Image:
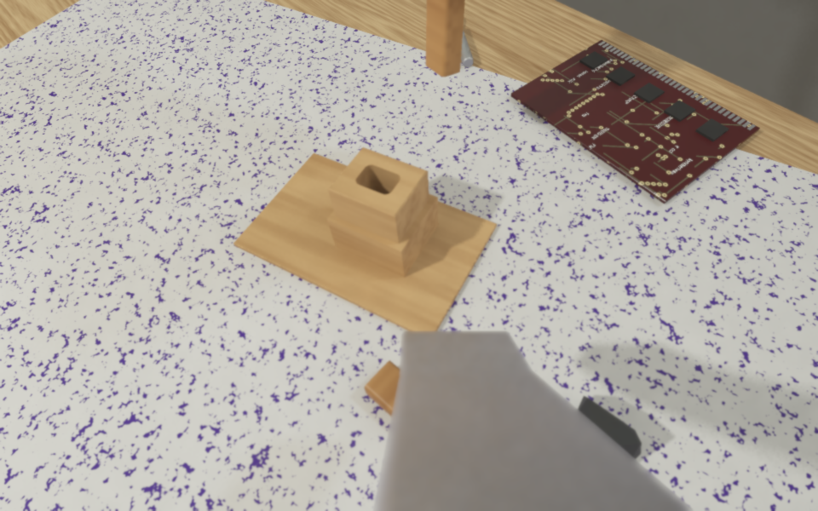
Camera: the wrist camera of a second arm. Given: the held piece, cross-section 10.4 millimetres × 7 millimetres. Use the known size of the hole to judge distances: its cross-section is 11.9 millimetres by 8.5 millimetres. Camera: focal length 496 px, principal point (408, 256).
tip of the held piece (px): (442, 67)
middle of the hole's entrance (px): (378, 179)
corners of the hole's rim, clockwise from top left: (368, 163), (403, 176), (388, 196), (352, 182)
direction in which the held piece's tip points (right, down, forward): [0.01, 0.68, 0.73]
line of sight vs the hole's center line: 43 degrees
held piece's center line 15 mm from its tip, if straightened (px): (442, 22)
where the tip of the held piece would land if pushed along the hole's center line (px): (442, 95)
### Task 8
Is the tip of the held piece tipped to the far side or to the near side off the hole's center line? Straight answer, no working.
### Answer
near side
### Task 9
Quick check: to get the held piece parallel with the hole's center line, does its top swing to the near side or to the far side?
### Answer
near side
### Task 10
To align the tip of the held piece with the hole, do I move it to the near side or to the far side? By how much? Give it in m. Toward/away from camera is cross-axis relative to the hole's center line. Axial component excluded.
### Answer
near side, 0.0347 m
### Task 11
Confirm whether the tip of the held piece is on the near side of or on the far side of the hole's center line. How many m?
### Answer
far side, 0.0347 m
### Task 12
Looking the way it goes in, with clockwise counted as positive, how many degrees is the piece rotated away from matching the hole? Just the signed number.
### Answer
+28
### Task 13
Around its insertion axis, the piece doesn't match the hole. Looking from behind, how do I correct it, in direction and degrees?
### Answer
Counter-clockwise by 28°
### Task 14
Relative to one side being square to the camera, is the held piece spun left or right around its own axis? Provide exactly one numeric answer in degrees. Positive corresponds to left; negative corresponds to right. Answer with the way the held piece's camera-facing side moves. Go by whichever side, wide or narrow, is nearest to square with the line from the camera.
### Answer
-36
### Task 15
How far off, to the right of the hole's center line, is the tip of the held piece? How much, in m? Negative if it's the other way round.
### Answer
0.0215
